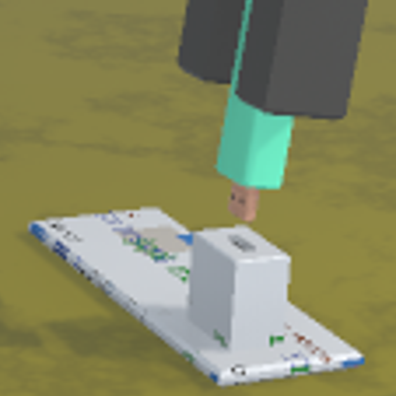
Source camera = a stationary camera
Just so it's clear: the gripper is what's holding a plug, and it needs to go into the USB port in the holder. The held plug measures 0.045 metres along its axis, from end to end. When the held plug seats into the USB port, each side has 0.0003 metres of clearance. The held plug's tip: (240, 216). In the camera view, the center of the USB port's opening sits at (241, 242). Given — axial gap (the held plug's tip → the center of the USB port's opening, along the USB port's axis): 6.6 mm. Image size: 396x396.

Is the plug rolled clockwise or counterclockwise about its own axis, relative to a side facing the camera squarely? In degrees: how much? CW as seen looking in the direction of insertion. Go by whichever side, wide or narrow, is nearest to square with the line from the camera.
Unclear from this view: somewhere between 14.0° counterclockwise and 51.0° counterclockwise. I'd look again from closer, or from another side.
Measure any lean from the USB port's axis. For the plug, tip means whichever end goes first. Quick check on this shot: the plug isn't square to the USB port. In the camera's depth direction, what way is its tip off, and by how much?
Toward the camera, 7.7°
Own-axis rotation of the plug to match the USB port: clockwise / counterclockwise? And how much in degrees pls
Hard to tell from this view: somewhere between 13.0° clockwise and 24.0° counterclockwise. A closer look or another angle would help.
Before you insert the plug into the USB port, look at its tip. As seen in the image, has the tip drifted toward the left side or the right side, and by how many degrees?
The left side, 6.0 degrees
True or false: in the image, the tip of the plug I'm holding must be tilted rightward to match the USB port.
True
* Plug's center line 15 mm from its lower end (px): (255, 137)
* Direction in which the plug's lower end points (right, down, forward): [-0.15, 0.97, 0.20]
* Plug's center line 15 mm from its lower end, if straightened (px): (246, 139)
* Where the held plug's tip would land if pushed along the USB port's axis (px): (238, 249)
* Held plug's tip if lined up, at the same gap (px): (243, 209)
